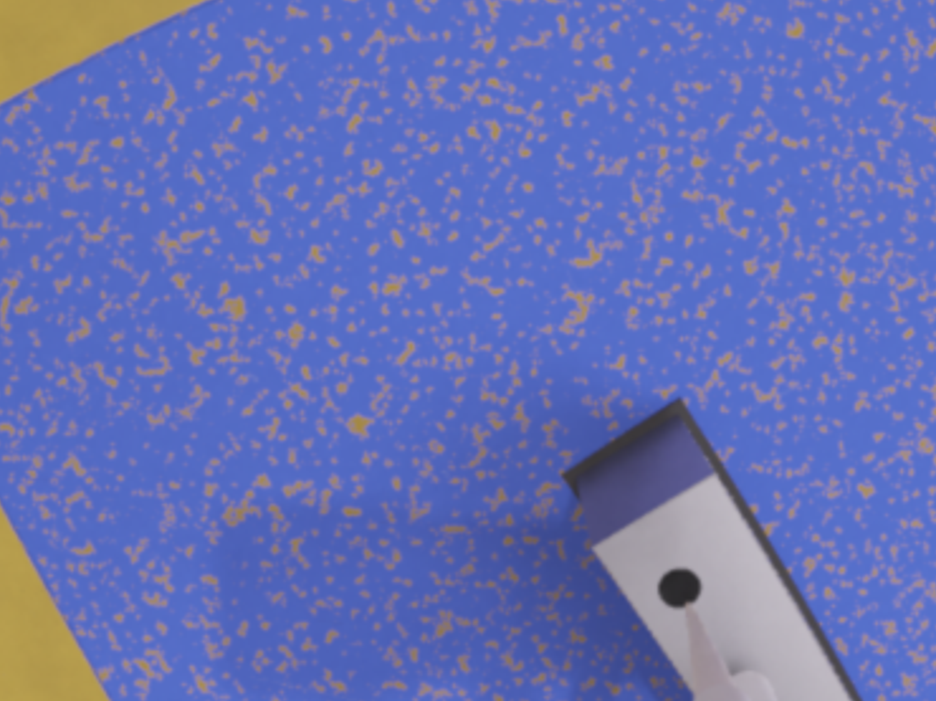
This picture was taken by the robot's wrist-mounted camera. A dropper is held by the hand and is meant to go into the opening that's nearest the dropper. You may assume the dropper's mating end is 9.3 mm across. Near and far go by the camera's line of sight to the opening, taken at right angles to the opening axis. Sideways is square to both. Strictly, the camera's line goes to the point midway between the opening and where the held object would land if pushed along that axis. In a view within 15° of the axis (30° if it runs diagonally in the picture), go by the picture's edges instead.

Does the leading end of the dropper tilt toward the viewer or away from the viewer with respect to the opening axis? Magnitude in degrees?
Away, 1°
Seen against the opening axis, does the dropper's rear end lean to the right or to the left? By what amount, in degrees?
Left, 1°
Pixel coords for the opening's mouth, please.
(679, 588)
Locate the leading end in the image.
(689, 606)
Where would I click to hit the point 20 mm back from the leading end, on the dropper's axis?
(700, 644)
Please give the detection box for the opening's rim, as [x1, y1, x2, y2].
[657, 567, 701, 608]
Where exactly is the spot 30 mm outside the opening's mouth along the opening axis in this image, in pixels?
(700, 644)
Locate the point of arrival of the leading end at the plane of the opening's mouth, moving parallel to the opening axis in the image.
(680, 583)
